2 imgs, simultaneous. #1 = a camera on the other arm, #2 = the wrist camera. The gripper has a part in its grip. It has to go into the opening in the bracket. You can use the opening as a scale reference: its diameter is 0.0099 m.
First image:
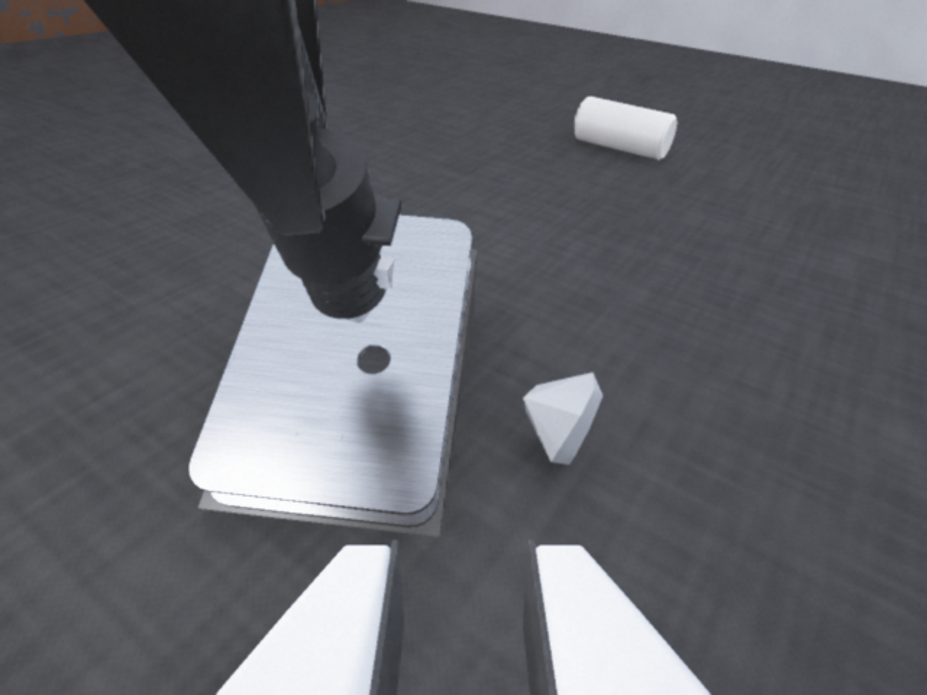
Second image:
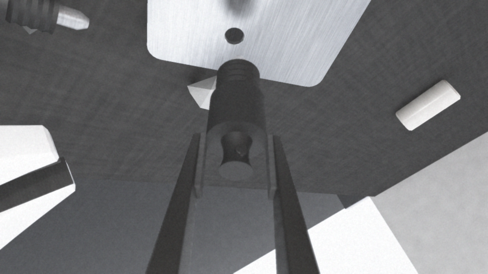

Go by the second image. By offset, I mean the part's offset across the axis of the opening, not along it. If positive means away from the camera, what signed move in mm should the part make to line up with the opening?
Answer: +1 mm

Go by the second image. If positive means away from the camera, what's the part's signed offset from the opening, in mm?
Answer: -1 mm

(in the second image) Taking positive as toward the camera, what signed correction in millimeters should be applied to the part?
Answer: -1 mm

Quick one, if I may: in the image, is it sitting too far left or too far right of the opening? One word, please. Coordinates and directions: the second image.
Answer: right

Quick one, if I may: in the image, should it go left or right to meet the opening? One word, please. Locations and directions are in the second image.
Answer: left

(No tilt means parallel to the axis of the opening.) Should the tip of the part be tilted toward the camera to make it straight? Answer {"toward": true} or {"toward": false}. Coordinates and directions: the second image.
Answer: {"toward": true}

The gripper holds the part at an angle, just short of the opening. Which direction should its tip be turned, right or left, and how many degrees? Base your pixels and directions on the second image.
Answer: Left, 2 degrees

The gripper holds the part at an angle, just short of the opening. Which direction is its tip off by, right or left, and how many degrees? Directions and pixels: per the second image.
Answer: Right, 2 degrees

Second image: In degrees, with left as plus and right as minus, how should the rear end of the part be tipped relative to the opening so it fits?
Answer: -2°
